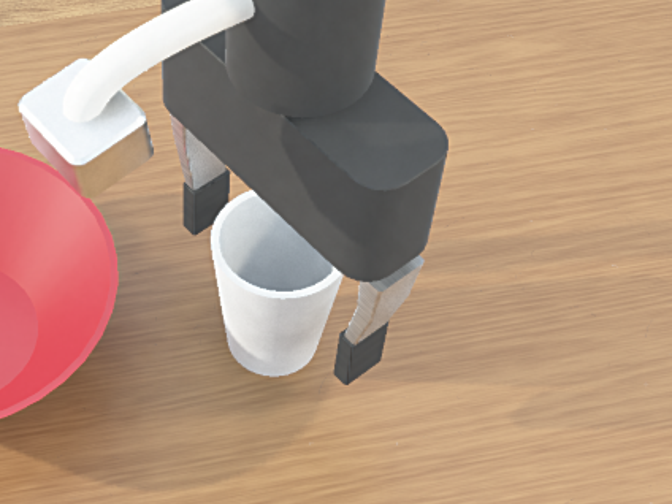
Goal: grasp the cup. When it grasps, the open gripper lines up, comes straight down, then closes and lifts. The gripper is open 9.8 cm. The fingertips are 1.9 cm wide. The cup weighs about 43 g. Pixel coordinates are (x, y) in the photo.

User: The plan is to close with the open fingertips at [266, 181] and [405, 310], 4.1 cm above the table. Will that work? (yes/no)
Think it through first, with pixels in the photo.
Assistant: Way in: clear.
The fingers overlap it by 3.8 cm from their tips.
They only catch its edge, so the first finger pushes it aside.
Answer: no
